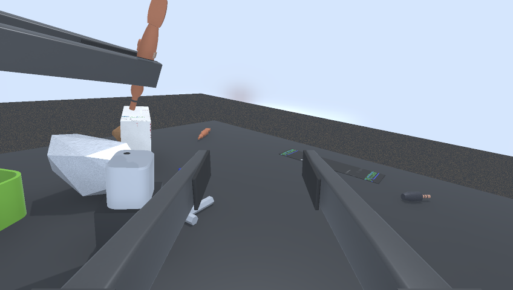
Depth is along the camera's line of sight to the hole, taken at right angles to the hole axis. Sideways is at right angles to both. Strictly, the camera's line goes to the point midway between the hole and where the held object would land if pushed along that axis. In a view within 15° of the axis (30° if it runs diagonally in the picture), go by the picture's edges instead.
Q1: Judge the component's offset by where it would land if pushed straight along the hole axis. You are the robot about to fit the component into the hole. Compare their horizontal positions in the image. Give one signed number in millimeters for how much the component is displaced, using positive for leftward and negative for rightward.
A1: -3.8 mm
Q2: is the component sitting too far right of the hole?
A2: yes
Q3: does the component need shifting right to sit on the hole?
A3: no
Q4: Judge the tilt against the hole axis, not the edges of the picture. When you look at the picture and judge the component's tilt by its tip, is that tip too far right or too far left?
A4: The tip is too far left.
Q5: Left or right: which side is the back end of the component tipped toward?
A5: Right
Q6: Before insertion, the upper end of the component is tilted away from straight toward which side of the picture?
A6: Right
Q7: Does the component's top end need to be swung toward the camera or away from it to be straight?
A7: The top end needs to be swung away from the camera.
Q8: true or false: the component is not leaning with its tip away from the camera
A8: false
